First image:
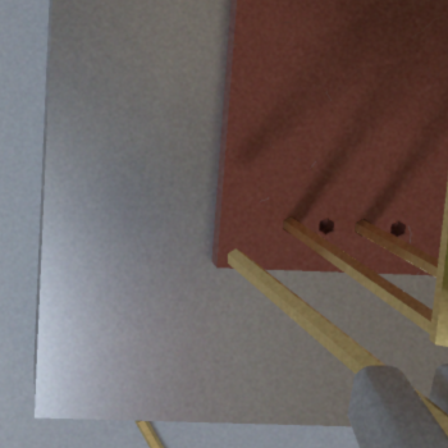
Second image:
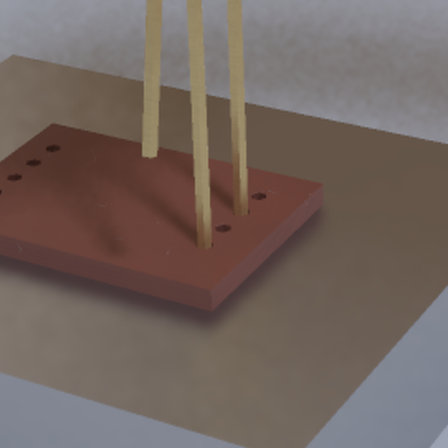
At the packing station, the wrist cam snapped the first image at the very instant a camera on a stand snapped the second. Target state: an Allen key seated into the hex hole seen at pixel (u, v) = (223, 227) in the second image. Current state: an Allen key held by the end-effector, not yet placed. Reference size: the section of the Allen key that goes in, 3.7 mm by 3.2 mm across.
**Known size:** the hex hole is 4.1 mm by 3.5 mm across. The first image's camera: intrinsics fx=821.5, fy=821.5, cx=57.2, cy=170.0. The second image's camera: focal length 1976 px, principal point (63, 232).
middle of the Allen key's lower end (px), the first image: (235, 257)
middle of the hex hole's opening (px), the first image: (327, 226)
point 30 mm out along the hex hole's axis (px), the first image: (379, 258)
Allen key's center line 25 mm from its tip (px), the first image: (286, 300)
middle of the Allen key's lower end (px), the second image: (149, 155)
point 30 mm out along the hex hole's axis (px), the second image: (218, 112)
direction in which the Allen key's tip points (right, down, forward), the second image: [-0.01, 0.90, 0.43]
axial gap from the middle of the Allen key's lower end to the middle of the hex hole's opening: 33 mm
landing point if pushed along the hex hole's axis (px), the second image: (157, 288)
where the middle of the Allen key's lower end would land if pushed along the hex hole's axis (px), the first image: (200, 221)
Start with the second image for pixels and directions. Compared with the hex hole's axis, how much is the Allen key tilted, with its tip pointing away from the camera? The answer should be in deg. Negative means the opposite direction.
-4
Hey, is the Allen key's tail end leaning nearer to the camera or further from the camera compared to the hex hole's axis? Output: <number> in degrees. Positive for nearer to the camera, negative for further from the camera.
-4
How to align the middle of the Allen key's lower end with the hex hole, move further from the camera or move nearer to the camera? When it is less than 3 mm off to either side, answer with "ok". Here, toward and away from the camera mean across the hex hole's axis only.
further
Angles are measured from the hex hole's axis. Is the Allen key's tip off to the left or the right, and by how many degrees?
The left, 5°
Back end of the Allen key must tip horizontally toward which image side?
Left
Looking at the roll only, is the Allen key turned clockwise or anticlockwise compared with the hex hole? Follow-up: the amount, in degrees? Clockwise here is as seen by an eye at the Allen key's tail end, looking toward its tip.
3 degrees anticlockwise
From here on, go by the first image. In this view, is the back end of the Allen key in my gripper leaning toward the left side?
No
